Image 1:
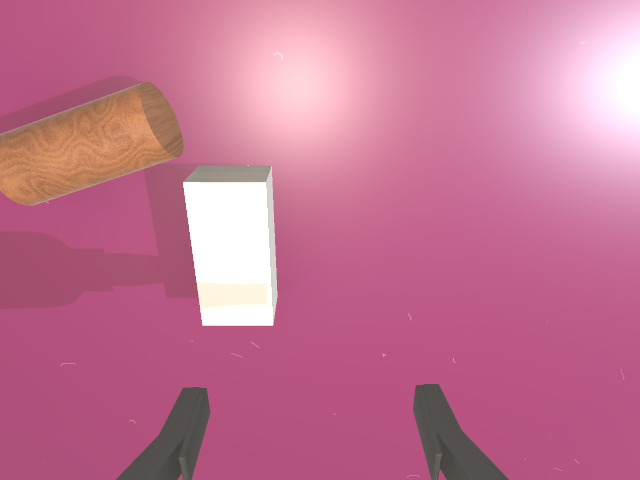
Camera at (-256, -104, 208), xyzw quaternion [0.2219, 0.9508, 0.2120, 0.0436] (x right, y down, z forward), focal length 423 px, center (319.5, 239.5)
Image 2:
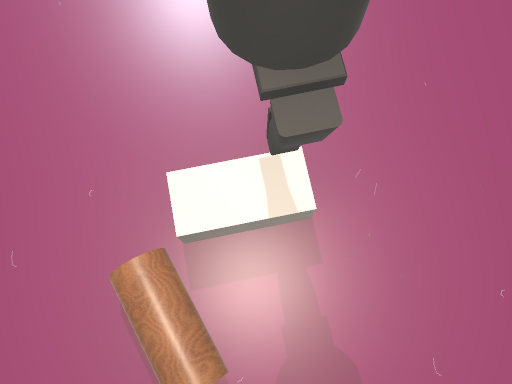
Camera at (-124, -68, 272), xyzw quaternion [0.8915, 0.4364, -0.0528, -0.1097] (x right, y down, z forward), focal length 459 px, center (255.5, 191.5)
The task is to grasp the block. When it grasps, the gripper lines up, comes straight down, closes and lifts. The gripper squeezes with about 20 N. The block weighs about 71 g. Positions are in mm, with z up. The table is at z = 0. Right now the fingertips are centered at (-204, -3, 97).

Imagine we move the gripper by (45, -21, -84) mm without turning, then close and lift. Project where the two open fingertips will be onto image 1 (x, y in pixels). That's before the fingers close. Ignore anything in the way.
(150, 280) and (286, 279)

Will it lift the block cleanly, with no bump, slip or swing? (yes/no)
yes

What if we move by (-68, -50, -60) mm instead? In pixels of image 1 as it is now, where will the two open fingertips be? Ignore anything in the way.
(318, 147) and (495, 146)
